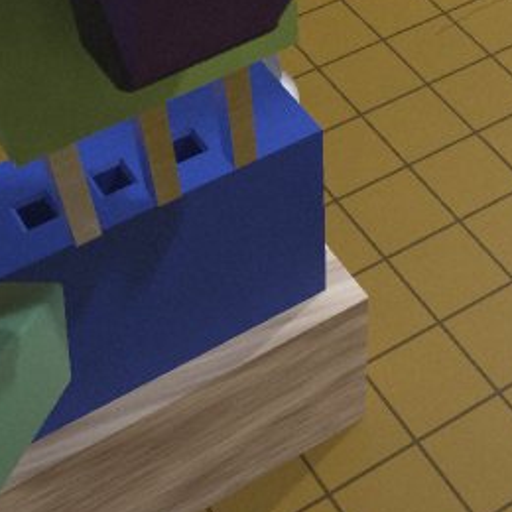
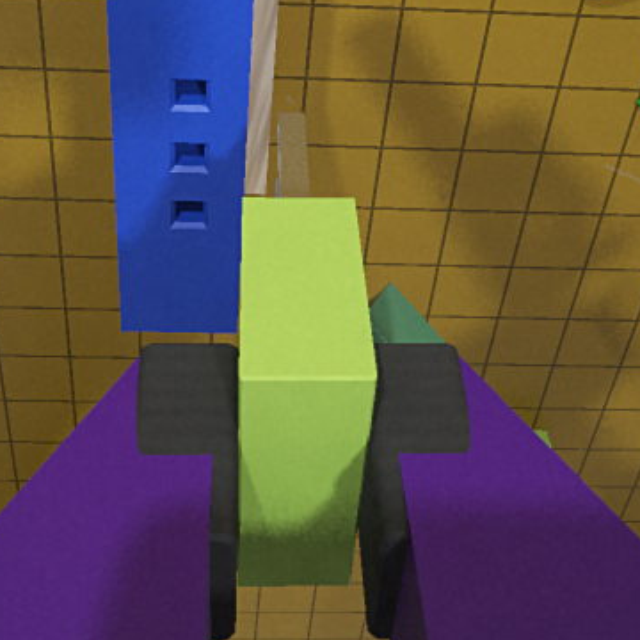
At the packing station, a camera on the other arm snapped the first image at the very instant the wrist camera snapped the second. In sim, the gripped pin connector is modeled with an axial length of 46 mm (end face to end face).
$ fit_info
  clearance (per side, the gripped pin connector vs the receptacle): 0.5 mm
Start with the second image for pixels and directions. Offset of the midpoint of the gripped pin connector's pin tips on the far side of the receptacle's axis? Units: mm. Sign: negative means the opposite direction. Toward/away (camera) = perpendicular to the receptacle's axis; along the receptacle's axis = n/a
-2.4
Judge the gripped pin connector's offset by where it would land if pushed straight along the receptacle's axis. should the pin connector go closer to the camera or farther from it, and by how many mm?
farther from the camera, 2.4 mm
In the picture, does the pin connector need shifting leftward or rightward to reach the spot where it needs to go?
It needs shifting leftward.
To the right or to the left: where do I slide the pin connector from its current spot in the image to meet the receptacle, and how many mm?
To the left, 14.9 mm
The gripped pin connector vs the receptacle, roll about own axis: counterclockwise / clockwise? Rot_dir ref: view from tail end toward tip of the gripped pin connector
counterclockwise
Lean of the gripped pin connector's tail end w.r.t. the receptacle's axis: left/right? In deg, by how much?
0.0 deg
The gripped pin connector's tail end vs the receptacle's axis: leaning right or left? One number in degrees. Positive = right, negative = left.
0.0
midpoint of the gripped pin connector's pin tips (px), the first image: (164, 193)
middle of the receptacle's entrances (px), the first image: (111, 177)
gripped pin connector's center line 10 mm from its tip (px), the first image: (153, 141)
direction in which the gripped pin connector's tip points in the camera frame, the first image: [-0.01, 0.62, 0.79]
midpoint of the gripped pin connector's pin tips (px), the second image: (287, 187)
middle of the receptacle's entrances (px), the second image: (189, 157)
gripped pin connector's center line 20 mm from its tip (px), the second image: (292, 294)
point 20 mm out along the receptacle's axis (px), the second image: (180, 254)
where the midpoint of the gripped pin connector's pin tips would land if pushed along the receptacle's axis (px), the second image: (286, 147)
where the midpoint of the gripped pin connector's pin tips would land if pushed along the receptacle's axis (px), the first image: (172, 234)
